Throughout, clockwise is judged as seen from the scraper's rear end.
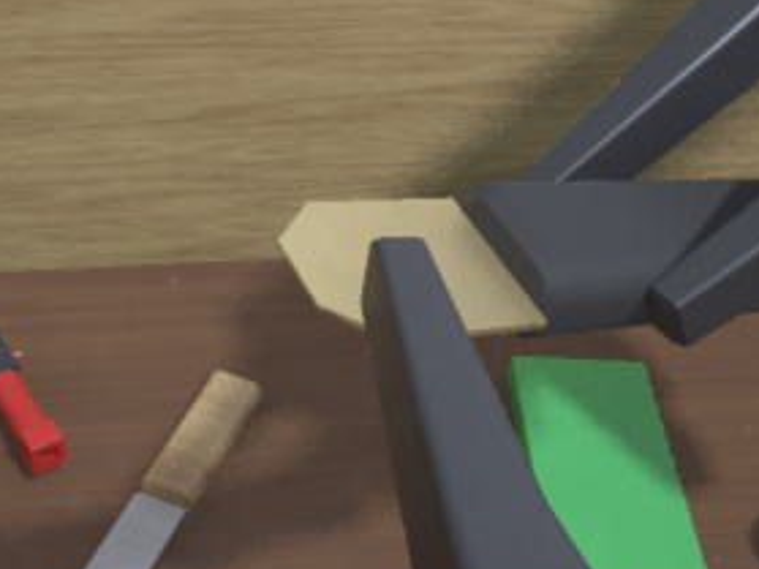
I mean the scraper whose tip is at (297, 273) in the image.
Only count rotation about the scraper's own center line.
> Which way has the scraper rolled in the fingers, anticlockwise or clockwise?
Anticlockwise
